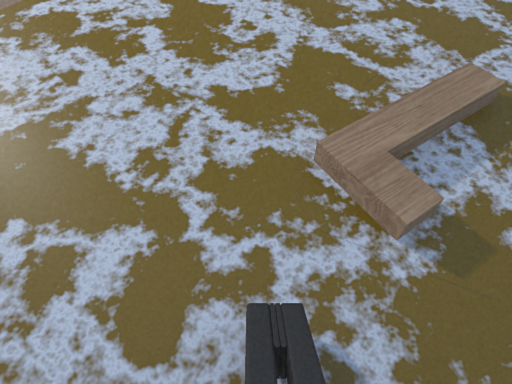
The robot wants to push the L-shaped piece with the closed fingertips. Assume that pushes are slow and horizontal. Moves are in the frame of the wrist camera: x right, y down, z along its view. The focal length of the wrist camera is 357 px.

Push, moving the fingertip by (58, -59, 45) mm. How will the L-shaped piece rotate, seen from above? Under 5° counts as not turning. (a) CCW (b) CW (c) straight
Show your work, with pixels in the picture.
The push goes from (274, 317) to (376, 181).
In the picture, it goes mostly up.
The center of mass is at (410, 133).
The push's line passes through the center of mass.
Pushing up, through the center of mass, slides it with almost no turn.
Answer: c
